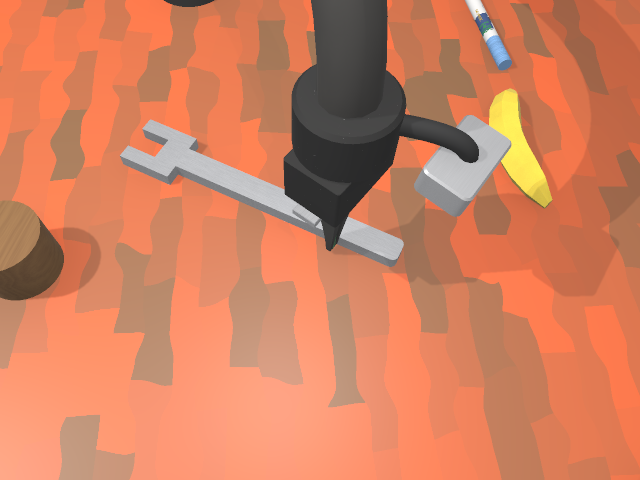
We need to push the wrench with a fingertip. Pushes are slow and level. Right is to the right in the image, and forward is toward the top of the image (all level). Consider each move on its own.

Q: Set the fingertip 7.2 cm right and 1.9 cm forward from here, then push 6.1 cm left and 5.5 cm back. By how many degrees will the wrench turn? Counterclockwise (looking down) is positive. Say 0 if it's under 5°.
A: -19

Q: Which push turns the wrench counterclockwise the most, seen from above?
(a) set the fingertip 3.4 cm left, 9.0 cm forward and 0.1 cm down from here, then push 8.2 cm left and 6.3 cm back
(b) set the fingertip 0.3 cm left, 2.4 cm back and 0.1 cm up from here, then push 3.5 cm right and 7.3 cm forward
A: (b)

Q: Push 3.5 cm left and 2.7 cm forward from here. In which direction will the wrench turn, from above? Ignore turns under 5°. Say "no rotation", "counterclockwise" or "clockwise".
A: no rotation

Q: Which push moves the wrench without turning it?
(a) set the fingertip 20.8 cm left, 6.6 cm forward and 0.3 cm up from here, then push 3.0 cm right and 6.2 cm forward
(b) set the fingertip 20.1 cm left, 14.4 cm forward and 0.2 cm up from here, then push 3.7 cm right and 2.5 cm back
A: (b)

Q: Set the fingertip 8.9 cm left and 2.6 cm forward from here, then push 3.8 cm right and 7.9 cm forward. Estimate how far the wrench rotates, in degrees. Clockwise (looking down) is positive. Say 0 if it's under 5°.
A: -25

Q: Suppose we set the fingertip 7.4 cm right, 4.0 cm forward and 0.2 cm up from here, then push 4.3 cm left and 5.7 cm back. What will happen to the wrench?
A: It slides, and turns clockwise by about 10° (seen from above).
